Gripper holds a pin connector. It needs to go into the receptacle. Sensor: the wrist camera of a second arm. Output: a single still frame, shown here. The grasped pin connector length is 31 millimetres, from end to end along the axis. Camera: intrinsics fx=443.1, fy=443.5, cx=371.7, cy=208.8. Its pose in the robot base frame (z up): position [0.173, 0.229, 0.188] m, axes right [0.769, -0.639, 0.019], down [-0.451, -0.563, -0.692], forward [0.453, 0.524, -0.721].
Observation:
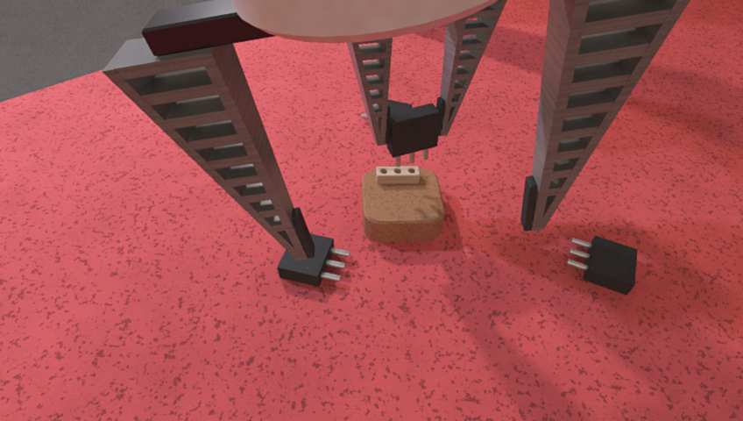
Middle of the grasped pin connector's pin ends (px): (411,161)

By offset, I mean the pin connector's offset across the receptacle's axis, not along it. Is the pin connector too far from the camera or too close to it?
Too close to the camera, by 4.5 mm.

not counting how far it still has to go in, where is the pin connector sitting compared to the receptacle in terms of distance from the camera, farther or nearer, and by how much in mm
nearer, 4.5 mm
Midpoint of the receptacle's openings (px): (398,170)

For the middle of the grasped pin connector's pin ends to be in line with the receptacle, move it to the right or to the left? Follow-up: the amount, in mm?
Left, 7.0 mm

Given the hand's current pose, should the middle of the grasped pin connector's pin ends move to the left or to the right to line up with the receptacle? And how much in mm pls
Left, 7.0 mm

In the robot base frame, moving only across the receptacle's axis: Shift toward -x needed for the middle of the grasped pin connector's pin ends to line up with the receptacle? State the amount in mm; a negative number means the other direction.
1.6

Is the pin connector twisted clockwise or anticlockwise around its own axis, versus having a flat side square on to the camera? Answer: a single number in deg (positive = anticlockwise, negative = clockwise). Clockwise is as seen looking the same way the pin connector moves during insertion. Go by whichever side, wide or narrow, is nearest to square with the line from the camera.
23.0
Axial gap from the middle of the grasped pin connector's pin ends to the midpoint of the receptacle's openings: 11.3 mm
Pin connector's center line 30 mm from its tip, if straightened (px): (416,114)

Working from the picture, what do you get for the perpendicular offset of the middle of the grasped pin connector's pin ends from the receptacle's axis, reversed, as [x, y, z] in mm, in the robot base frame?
[-1.6, 8.2, 0.0]

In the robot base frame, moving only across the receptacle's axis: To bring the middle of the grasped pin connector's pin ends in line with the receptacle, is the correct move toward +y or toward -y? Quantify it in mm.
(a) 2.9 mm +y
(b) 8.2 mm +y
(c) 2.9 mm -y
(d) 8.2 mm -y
b
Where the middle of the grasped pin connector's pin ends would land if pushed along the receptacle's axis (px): (410,177)
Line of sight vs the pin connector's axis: 49.7 degrees

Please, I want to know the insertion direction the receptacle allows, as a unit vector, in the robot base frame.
[0.00, 0.00, -1.00]

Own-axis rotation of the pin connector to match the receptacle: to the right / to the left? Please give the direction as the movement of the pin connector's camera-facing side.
Left

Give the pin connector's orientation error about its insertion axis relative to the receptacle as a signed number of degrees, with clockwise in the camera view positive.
-15.8°
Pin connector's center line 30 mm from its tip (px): (412,114)
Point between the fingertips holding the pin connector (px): (411,138)
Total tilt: 3.9 degrees
